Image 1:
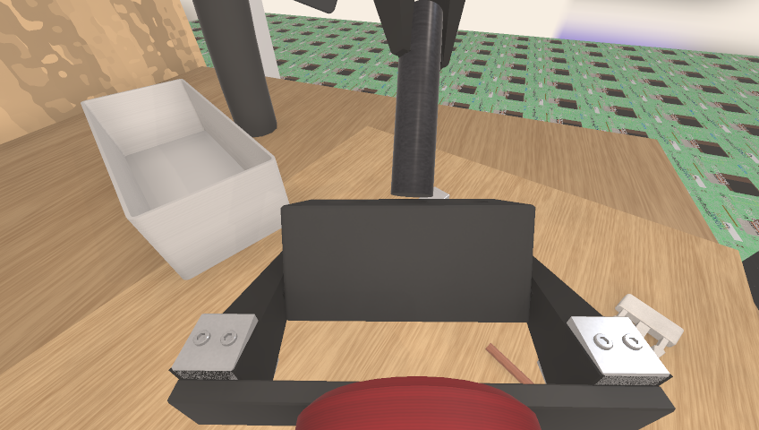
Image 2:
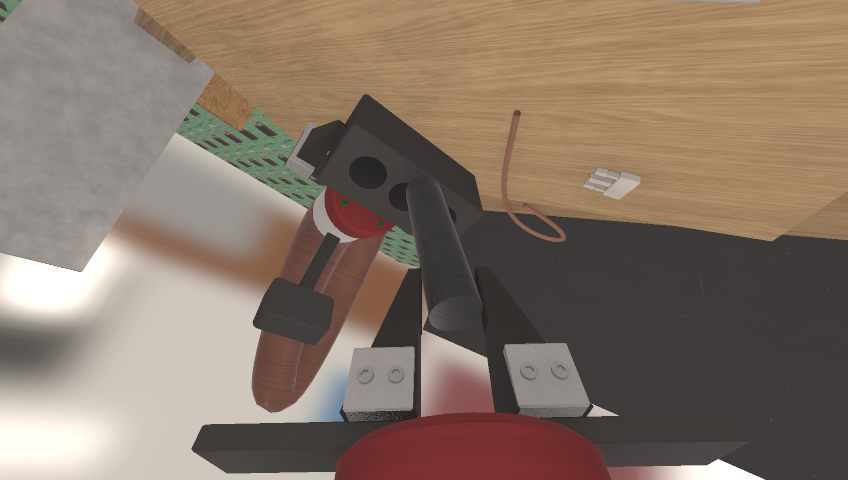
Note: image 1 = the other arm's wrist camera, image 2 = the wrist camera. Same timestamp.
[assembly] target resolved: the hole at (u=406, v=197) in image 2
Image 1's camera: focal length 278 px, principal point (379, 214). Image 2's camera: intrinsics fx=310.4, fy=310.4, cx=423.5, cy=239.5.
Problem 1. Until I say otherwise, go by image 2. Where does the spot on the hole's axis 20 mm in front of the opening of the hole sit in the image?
(405, 218)
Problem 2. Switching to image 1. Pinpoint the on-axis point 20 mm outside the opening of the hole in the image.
(403, 155)
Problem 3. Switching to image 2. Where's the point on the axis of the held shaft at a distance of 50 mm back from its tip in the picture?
(438, 247)
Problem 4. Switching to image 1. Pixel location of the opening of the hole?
(403, 201)
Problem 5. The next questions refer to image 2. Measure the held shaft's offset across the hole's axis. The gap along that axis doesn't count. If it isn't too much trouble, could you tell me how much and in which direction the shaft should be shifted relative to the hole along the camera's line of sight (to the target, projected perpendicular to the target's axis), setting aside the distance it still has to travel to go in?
6 mm away from the camera
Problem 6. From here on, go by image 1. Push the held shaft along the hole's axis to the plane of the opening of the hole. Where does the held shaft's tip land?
(411, 200)
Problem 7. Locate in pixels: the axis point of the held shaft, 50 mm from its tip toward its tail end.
(417, 92)
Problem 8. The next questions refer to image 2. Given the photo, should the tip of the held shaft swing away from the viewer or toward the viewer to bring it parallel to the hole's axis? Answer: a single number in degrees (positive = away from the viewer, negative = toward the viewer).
-4
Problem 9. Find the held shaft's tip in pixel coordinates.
(423, 192)
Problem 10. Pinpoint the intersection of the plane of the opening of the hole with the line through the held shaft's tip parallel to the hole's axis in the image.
(423, 189)
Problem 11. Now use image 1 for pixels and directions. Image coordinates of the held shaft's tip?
(411, 195)
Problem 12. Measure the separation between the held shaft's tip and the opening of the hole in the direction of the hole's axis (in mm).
2 mm
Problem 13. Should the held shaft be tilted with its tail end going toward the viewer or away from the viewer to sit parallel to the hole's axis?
Toward
